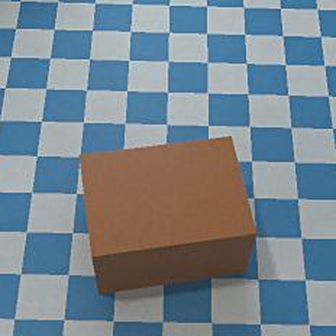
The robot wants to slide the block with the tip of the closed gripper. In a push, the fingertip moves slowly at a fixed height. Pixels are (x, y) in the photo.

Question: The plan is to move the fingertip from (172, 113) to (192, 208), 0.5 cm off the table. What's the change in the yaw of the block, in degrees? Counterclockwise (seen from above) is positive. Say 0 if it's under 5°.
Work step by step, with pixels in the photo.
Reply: In the photo, it goes mostly down.
The center of mass is at (164, 215). Projected to the push's height, it's at (164, 230).
The push's line passes right of the center of mass.
Pushing down, right of the center of mass, turns it clockwise.
Answer: -29
